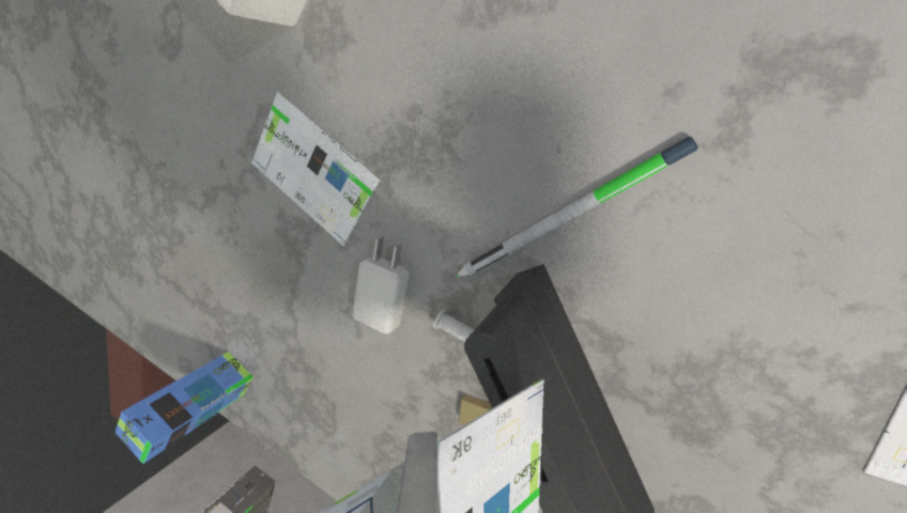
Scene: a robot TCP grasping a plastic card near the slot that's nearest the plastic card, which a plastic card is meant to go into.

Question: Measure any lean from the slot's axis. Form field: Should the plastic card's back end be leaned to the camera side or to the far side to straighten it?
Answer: The back end should be leaned 2° to the far side.
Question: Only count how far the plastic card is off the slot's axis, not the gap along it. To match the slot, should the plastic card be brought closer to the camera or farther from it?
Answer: Farther
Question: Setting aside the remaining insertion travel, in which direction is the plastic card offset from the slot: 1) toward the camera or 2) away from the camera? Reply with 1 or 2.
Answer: 1
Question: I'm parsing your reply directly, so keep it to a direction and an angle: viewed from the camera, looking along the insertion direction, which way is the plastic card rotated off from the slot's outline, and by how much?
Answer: clockwise 23°
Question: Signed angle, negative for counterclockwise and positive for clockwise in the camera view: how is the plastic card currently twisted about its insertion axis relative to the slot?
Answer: 23°
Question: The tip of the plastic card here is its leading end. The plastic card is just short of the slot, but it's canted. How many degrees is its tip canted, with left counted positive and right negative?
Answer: -20°
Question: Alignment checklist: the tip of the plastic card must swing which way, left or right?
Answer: left
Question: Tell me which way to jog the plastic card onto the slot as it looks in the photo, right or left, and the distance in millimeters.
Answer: Left, 11.9 millimeters
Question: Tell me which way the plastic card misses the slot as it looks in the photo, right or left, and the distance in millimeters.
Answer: Right, 11.9 millimeters
